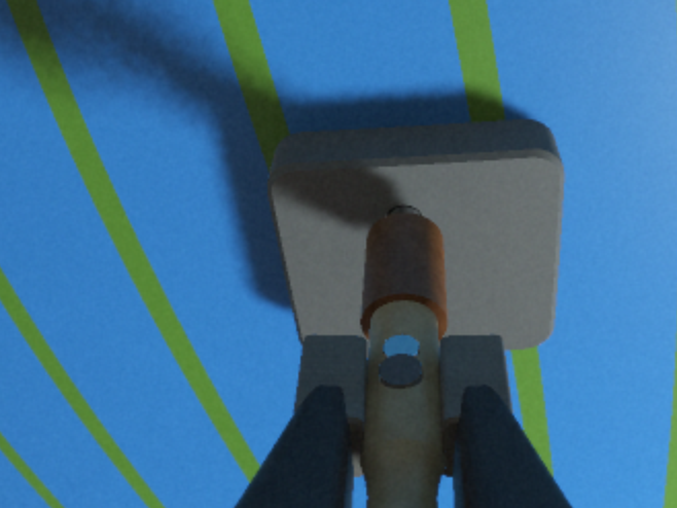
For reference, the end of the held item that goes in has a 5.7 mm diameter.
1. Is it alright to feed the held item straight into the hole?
Yes. It's lined up and straight, so slide it straight in.
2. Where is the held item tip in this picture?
[405, 219]
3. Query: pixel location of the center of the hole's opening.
[403, 220]
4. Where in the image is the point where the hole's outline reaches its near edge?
[403, 205]
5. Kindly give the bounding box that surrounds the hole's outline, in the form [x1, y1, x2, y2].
[384, 205, 423, 235]
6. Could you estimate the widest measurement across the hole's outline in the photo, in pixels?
39 px
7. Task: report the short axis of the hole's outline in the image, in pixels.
30 px
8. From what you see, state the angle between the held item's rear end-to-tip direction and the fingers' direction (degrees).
1 degree
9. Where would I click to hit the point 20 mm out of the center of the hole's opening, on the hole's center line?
[403, 305]
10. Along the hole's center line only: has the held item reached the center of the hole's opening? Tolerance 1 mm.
yes
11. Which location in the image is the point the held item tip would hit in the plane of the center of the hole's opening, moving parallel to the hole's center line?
[405, 219]
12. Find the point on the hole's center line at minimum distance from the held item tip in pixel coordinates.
[403, 221]
